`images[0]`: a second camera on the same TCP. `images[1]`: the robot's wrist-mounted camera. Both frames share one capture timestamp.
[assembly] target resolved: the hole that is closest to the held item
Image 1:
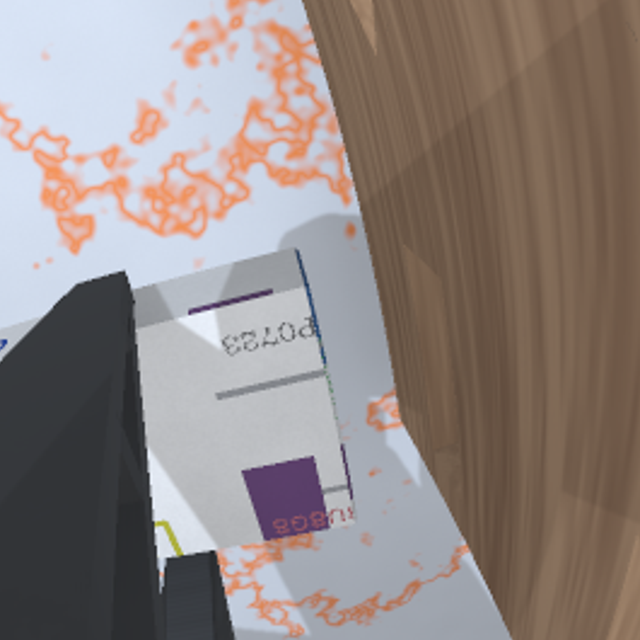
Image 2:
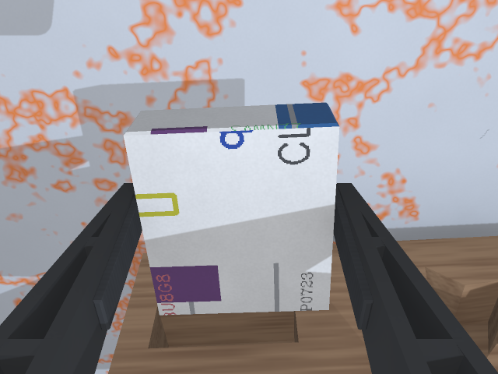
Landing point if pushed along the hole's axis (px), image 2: (248, 337)
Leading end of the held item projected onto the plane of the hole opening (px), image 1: (446, 357)
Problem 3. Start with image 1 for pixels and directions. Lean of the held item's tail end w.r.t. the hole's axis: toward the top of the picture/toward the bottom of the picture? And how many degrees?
5° up
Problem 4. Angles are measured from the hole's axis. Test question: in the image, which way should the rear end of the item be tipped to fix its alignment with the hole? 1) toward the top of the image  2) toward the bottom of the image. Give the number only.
2
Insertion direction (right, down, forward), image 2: [0.07, 0.82, 0.57]
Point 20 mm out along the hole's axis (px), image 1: (344, 408)
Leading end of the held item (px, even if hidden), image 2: (244, 294)
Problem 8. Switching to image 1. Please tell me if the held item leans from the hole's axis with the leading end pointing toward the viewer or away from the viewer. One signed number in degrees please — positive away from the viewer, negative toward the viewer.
-5
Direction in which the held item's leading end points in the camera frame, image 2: [0.05, 0.88, 0.48]
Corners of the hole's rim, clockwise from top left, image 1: (403, 243), (441, 279), (461, 500), (432, 450)
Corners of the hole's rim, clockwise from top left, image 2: (157, 306), (294, 300), (298, 342), (148, 348)
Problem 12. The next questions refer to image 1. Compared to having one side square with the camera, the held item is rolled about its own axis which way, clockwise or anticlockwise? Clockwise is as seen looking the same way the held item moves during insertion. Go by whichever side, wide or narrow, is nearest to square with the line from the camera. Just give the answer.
Clockwise
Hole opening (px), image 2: (224, 323)
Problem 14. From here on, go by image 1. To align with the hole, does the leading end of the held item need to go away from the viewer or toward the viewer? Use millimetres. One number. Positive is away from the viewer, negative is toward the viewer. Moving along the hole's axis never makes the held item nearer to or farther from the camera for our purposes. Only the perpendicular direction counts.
+10.5
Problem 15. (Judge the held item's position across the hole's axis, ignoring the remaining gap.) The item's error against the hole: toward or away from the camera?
Toward
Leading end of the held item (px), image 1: (332, 392)
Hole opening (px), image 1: (437, 379)
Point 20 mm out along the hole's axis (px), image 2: (218, 285)
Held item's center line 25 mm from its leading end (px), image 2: (239, 228)
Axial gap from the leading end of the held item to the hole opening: 22.4 mm
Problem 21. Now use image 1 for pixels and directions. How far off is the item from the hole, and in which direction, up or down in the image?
3.5 mm up
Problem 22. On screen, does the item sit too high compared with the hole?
Yes
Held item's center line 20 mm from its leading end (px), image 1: (225, 416)
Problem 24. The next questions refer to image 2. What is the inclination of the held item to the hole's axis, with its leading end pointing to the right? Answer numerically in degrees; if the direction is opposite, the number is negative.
-2
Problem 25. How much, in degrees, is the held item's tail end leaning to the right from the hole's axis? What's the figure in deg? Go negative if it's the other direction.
+2
